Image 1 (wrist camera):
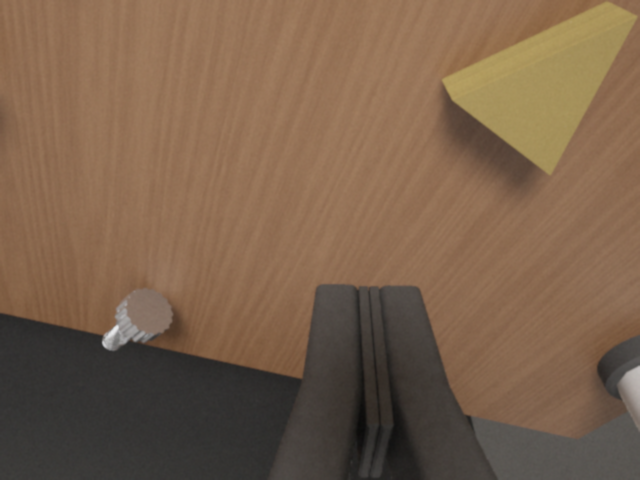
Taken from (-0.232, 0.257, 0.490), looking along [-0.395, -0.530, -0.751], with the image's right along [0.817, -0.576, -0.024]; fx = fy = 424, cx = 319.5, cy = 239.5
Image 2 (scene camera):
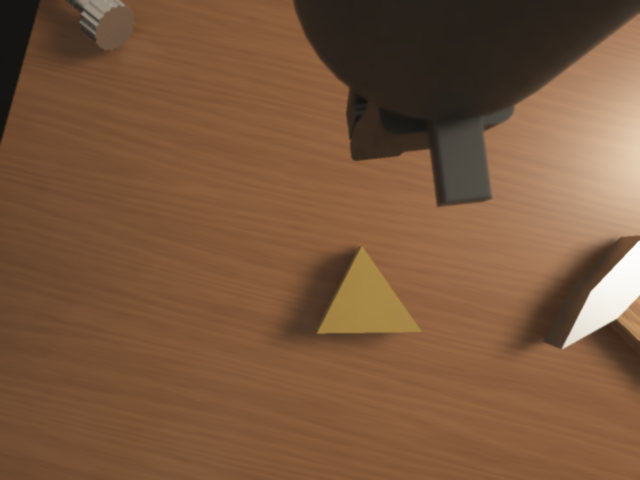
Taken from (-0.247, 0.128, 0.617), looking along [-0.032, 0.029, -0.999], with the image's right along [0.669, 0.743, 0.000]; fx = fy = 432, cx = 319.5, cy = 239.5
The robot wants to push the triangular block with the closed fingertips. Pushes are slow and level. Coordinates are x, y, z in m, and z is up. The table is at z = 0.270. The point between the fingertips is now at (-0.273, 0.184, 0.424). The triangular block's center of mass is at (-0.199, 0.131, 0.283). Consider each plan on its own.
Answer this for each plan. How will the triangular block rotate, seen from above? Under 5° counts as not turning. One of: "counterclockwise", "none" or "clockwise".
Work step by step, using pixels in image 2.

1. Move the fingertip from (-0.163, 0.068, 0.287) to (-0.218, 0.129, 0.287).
Center of mass: (365, 301)
Path: (335, 394) to (346, 284)
Looking along the push, its line passes 0.016 m left of the center of mass.
Pushing on the left turns it clockwise.
Answer: clockwise

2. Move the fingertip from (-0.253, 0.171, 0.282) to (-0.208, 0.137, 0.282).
Center of mass: (365, 301)
Path: (356, 215) to (363, 287)
The line of the push goes through the center of mass.
That leaves almost no lever to turn it.
Answer: none
